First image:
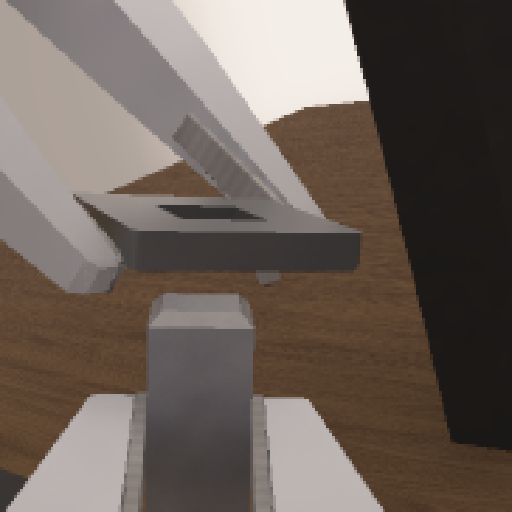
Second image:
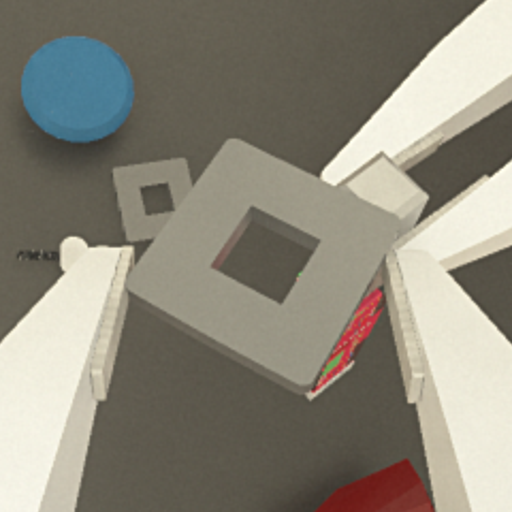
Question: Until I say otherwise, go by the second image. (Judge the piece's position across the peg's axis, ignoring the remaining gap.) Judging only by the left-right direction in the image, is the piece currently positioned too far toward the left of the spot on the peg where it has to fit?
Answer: Yes
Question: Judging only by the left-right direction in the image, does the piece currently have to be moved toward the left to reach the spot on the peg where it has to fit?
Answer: No
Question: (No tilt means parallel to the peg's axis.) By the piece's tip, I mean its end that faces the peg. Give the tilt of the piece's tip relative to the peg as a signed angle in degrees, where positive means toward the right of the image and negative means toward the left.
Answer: +3°
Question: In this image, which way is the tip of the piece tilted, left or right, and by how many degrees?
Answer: Right, 3 degrees
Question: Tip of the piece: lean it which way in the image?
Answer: Left
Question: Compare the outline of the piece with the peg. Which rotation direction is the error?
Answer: Counterclockwise
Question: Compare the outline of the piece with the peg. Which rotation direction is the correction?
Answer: Clockwise
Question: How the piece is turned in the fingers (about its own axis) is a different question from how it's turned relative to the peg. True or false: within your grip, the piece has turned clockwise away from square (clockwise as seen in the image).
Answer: True
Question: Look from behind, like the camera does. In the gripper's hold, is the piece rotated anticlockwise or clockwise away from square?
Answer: It's rotated clockwise by 30 degrees.
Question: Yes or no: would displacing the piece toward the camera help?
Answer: No
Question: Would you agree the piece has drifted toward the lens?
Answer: Yes
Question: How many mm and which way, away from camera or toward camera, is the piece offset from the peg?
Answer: 28 mm toward the camera.
